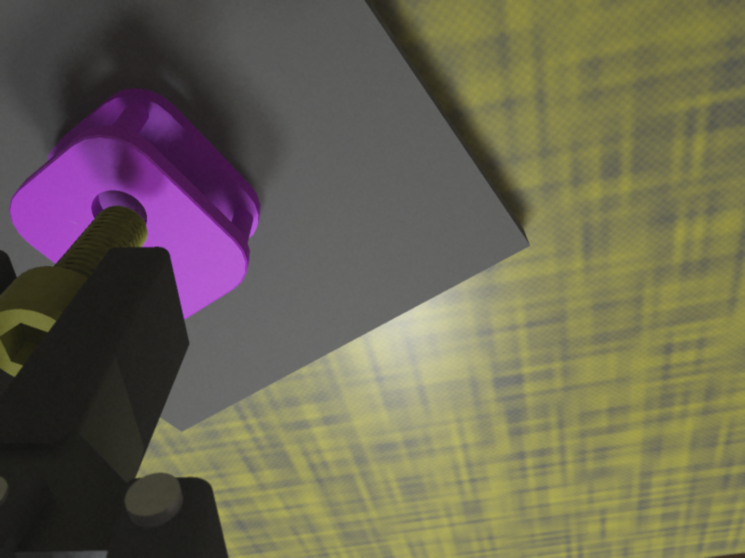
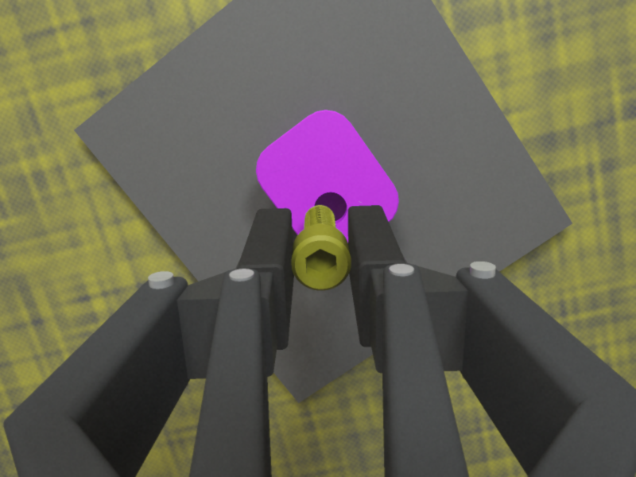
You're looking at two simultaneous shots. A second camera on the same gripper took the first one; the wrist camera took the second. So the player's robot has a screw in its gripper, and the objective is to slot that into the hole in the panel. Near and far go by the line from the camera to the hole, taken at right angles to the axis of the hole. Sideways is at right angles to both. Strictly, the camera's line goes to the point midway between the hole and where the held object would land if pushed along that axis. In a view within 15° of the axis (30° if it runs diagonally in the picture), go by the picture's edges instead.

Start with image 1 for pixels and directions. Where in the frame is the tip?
(122, 227)

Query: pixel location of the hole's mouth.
(119, 213)

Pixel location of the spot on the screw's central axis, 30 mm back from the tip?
(55, 316)

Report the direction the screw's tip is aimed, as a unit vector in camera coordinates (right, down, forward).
[0.00, -0.53, 0.85]

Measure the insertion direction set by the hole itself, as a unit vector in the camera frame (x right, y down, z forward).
[-0.02, -0.62, 0.79]

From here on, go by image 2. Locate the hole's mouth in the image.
(330, 208)

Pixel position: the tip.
(319, 219)

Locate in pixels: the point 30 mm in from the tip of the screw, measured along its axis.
(320, 253)

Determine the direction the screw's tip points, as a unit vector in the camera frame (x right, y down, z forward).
[-0.01, -0.34, 0.94]

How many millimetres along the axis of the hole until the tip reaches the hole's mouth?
8.1 mm

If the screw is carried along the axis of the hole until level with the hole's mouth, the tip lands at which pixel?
(320, 214)

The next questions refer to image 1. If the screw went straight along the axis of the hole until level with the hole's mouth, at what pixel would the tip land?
(134, 205)

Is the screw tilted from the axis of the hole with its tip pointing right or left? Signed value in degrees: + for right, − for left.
+4.4

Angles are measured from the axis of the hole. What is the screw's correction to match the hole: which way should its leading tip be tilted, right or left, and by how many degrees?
Left, 4.4 degrees

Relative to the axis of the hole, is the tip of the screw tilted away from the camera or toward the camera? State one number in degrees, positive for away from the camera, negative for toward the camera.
+4.6

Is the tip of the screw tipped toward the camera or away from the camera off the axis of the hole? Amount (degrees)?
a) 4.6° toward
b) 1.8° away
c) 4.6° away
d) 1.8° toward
c

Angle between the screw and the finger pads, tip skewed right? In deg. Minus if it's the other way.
0.0

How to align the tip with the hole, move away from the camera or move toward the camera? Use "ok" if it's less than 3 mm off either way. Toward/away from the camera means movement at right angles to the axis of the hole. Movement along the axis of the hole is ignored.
Away

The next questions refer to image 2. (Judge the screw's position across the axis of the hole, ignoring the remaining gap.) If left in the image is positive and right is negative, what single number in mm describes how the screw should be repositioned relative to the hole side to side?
-3.6 mm

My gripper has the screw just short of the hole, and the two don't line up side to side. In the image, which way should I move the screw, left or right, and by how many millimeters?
Right, 3.6 mm
